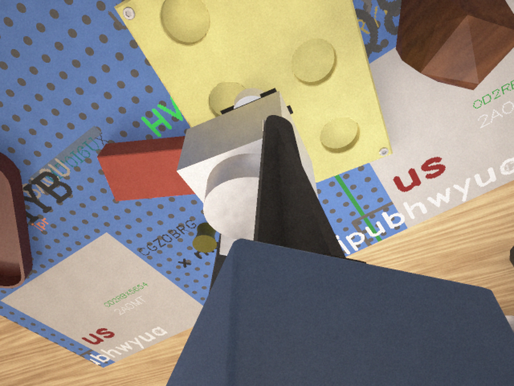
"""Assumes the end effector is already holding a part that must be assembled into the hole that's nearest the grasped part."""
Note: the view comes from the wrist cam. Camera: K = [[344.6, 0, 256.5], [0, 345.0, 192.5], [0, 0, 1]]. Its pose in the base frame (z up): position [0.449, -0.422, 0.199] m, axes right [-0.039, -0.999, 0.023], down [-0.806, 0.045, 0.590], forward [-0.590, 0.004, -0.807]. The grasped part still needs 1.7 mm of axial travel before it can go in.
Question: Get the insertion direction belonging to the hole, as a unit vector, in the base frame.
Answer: [0.00, 0.00, -1.00]

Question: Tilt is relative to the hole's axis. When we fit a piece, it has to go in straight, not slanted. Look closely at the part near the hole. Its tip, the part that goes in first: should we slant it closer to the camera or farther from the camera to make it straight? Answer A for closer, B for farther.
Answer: B

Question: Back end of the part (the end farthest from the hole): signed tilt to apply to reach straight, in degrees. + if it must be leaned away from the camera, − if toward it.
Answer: -9°

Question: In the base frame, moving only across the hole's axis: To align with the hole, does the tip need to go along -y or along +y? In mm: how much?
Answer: 13 mm +y

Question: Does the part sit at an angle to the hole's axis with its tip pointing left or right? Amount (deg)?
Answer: 1 deg right

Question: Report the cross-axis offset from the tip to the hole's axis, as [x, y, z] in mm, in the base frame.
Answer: [0.7, 13.2, 0.0]

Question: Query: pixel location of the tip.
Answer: (252,104)

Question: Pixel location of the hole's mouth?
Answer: (229,103)

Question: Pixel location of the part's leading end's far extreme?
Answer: (251,119)

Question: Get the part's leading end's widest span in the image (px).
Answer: 35

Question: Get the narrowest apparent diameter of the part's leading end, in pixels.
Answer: 31

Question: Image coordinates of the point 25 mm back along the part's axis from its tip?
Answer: (252,129)

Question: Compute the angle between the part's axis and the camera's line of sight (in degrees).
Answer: 31

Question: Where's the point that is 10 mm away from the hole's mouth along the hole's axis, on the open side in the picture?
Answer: (228,109)

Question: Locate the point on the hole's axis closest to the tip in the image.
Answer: (229,104)

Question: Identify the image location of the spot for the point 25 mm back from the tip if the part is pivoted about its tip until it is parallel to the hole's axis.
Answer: (253,122)

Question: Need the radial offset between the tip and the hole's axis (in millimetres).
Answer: 13
